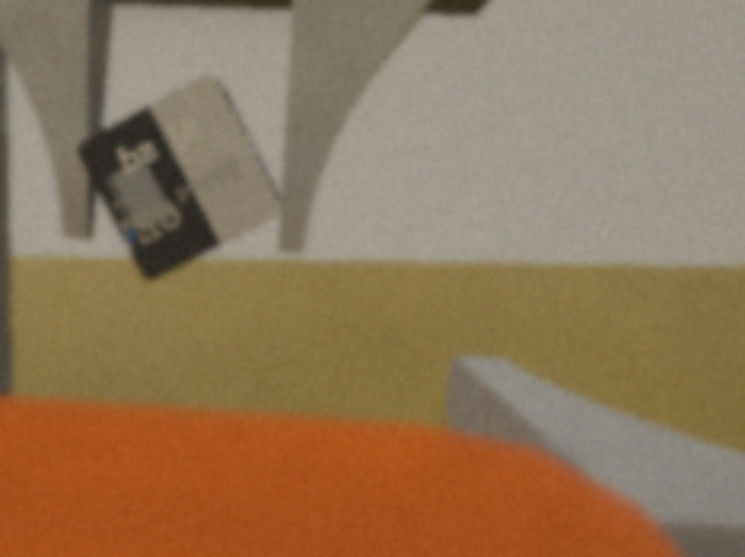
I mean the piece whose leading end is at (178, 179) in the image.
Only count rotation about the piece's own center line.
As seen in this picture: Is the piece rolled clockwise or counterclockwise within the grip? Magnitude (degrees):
Counterclockwise, 30.8°

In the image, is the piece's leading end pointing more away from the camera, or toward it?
Toward

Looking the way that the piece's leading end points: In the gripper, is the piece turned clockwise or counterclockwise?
Clockwise
